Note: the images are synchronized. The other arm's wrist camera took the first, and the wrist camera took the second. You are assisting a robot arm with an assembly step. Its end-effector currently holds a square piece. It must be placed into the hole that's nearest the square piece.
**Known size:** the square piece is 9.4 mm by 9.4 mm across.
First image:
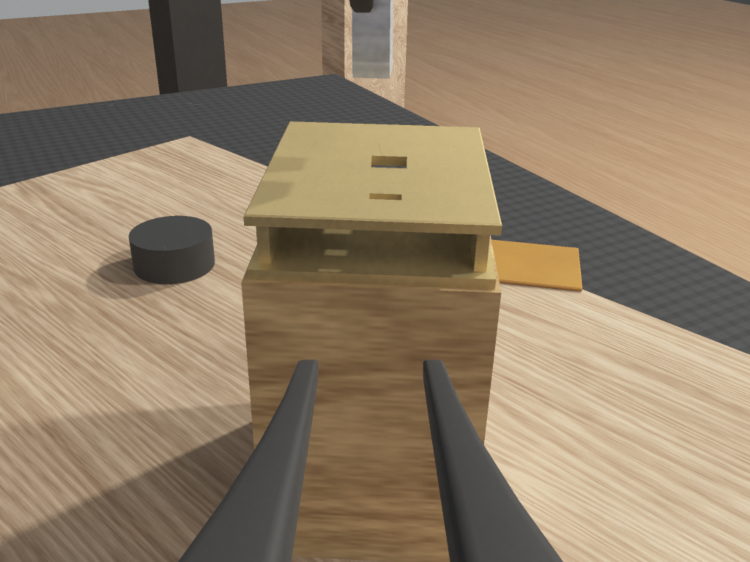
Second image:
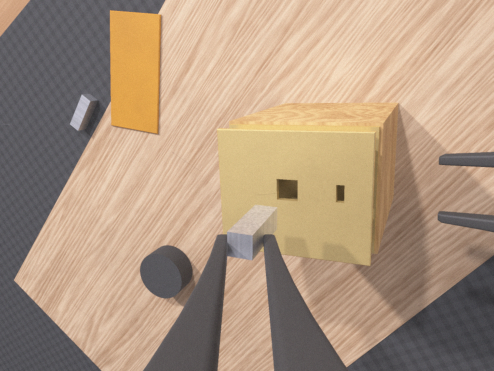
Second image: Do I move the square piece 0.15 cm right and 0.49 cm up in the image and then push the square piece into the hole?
Not yet. Turn the square piece 3° counterclockwise, as seen from its rear end. Then make that move, and push it straight in.
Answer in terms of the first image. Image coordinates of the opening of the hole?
(388, 162)
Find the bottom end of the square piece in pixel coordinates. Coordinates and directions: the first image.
(372, 73)
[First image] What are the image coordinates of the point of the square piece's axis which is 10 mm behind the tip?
(372, 33)
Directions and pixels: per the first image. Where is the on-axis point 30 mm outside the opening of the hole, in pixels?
(391, 49)
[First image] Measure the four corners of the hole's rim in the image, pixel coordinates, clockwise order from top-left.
(371, 155), (407, 156), (406, 169), (369, 168)
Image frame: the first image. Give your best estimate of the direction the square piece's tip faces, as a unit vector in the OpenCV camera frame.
[0.00, 0.86, 0.51]
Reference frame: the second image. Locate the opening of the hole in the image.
(287, 190)
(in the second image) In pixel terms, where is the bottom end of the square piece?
(266, 216)
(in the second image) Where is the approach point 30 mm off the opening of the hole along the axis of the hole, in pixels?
(264, 211)
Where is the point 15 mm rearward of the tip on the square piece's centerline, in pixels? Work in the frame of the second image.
(253, 230)
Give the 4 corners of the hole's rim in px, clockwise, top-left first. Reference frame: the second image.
(276, 178), (297, 180), (297, 201), (276, 199)
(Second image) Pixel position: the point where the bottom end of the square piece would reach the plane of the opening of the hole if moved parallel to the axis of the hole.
(283, 199)
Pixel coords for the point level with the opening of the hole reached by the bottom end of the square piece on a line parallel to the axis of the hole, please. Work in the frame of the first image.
(371, 159)
